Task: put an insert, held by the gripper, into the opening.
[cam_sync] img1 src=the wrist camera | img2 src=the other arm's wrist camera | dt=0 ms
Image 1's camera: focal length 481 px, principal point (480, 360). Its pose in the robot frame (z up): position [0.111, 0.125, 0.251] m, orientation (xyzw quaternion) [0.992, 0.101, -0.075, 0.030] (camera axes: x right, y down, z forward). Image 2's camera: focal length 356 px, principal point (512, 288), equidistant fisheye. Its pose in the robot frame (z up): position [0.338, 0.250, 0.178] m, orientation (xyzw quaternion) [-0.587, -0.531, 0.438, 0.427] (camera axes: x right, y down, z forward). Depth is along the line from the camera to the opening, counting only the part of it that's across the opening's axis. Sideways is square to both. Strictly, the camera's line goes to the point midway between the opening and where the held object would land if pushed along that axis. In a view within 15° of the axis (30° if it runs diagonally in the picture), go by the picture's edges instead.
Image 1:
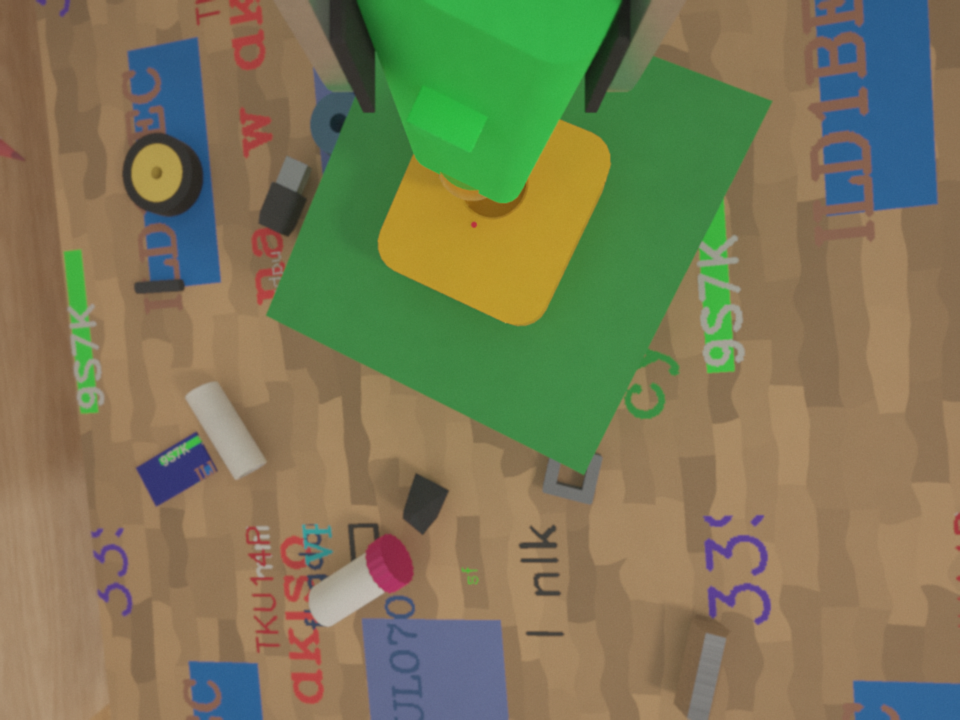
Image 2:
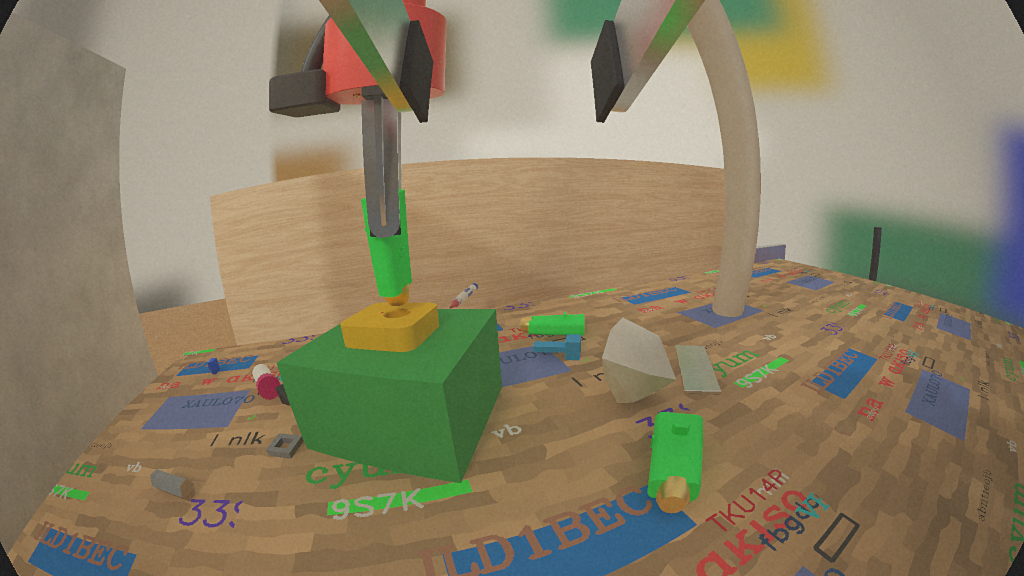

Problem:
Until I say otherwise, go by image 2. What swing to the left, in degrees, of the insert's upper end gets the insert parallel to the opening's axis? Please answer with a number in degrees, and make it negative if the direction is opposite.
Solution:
-1.1
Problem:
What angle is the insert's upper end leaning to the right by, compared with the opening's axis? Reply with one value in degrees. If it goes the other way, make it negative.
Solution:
-1.1
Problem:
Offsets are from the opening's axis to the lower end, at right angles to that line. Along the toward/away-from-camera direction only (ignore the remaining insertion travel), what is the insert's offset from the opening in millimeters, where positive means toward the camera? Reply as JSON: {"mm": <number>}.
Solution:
{"mm": -5.2}
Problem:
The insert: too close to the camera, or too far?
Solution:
Too far
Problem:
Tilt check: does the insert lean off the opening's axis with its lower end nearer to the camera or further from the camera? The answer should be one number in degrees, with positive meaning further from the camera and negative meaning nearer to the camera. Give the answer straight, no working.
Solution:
10.8
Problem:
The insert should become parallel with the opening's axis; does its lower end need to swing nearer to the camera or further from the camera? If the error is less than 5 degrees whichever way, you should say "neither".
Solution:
nearer
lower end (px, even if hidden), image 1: (471, 171)
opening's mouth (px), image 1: (492, 183)
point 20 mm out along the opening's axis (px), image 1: (483, 160)
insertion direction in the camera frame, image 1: [0.16, -0.04, 0.99]
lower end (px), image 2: (398, 301)
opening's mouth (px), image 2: (397, 313)
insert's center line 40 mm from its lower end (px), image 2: (390, 253)
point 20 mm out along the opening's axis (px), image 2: (393, 288)
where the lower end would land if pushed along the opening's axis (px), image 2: (399, 310)
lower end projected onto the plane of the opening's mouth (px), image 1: (476, 179)
